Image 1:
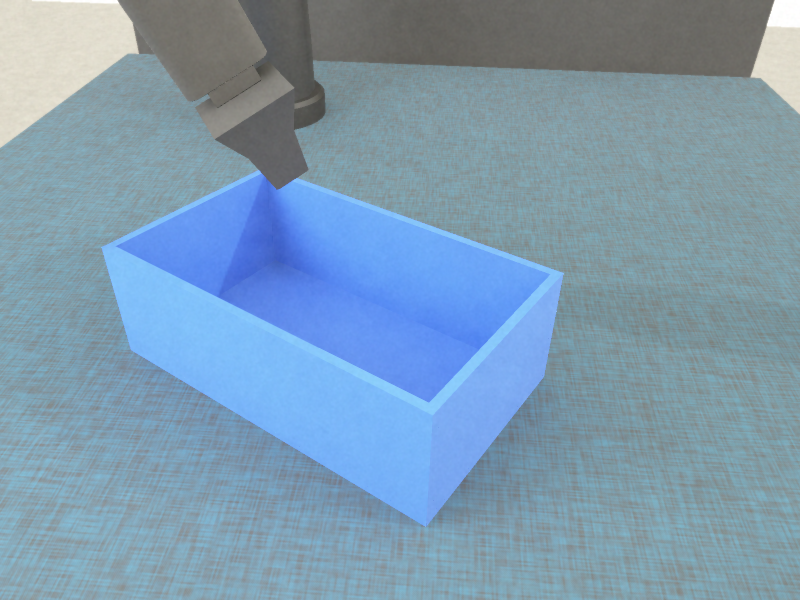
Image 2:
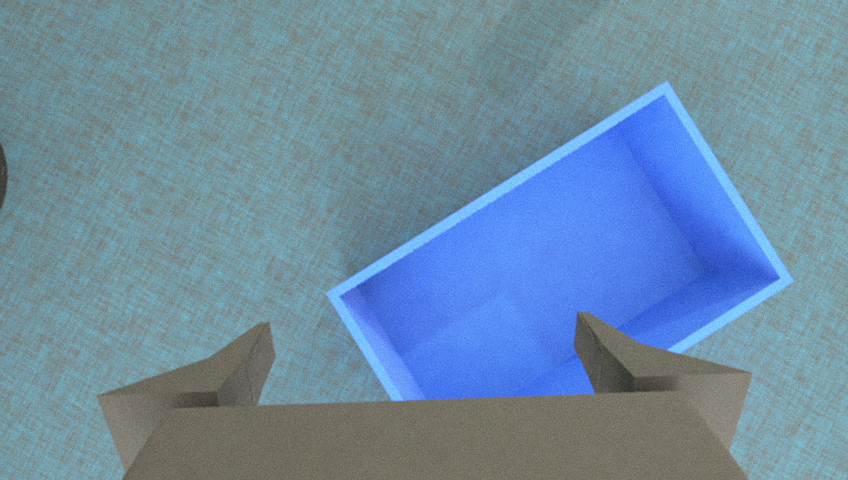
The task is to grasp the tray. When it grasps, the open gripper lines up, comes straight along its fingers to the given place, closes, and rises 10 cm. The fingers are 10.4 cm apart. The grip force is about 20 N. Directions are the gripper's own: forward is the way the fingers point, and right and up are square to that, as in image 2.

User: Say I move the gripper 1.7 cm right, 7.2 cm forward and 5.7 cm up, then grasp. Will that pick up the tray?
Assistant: No

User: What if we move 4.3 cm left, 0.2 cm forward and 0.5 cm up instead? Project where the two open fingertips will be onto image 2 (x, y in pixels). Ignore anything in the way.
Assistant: (146, 328) and (450, 318)

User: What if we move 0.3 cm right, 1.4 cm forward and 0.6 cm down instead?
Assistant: (293, 331) and (570, 321)
